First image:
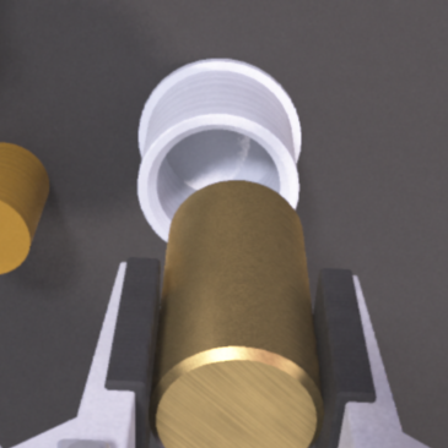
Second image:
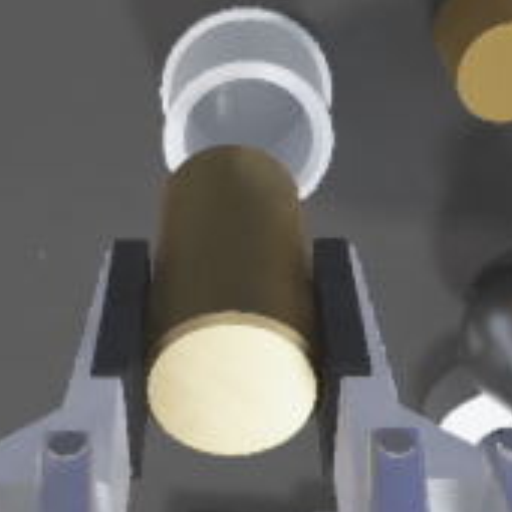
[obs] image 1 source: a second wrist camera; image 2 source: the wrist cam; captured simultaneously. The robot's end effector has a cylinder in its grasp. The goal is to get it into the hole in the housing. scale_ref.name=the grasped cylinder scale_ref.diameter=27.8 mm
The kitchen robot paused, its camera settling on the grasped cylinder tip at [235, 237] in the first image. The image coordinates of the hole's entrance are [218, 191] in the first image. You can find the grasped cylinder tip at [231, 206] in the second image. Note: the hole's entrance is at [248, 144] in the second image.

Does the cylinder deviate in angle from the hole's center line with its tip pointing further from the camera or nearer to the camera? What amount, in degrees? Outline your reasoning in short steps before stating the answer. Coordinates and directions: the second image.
If it were straight, the cylinder would be seen about 29° from end-on
It's seen about 29° from end-on
Its back end leans 29 - 29 = 0°
Answer: 0°
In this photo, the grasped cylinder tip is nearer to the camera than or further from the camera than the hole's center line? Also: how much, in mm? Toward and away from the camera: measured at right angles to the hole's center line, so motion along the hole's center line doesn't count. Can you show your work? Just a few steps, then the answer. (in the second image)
The second image: tip at [231, 206], hole at [248, 144]
The first image: tip at [235, 237], hole at [218, 191]
Let g be the gap along the axis, d the offset away from the second image's camera, and s the offset to the right in the second image
s ≈ -3.9 mm
In the second image it looks 11.9 mm out along the axis: 0.42 g + 0.91 d + 0.02 s = 11.9
In the first image it looks 9.3 mm out along the axis: 0.45 g - 0.89 d - 0.01 s = 9.3
Solving: g = 24.4 mm, d = 1.9 mm
Answer: Further, 1.9 mm
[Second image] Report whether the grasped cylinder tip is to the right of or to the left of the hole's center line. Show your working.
Tip at [231, 206], hole at [248, 144]
Gap along the axis ≈ 24.2 mm
Pushed straight in, it lands at [230, 152]
Its miss has a component of 17.7 px to the left
Scale that way ≈ 4.58 px/mm
Offset = 17.7 / 4.58 = 3.9 mm
Answer: Left
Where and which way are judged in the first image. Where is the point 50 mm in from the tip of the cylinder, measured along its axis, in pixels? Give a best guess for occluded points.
[236, 390]
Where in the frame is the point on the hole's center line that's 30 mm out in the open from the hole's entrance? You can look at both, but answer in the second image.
[250, 211]
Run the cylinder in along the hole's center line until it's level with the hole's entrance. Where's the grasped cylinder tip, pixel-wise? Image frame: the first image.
[235, 184]
